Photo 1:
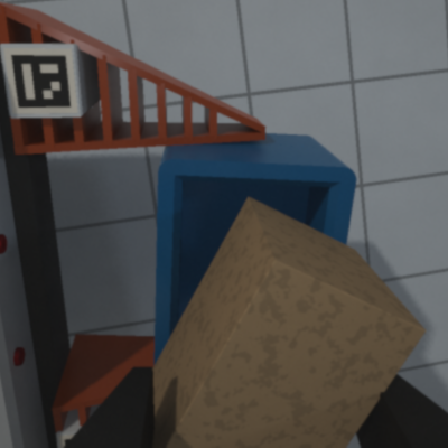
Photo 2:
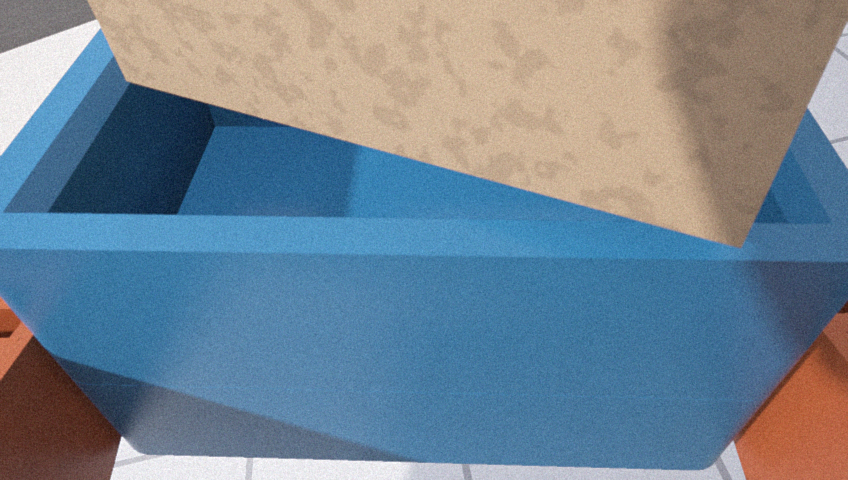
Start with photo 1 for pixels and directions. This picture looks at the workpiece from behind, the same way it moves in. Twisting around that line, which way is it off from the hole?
Clockwise.

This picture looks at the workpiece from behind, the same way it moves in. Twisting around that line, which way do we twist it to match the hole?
Counterclockwise.

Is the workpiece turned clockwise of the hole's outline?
Yes.

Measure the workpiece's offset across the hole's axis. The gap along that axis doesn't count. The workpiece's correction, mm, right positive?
1.0 mm

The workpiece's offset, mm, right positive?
-1.0 mm

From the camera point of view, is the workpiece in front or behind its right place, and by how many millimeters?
Behind, 3.4 mm

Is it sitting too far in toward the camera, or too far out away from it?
Too far out away from it

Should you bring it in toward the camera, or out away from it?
In toward the camera

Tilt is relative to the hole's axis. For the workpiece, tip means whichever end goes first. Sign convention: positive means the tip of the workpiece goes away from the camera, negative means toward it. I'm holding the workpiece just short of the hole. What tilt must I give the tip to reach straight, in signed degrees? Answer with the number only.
-3

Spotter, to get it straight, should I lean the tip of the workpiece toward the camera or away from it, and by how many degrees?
Toward the camera, 3°

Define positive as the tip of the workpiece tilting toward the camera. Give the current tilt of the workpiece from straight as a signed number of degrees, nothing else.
-3

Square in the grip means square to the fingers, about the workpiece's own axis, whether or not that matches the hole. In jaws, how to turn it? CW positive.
-27°

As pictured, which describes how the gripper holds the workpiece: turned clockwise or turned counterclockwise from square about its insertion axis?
It's held turned clockwise from square.
